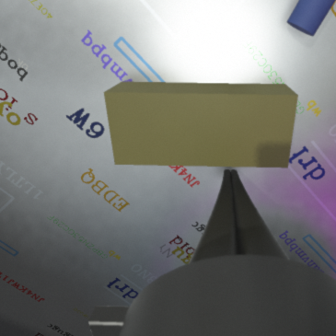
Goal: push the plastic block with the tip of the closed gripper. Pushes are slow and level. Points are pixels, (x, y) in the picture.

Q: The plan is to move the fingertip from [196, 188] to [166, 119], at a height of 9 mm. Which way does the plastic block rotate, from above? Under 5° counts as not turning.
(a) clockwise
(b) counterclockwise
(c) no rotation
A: a
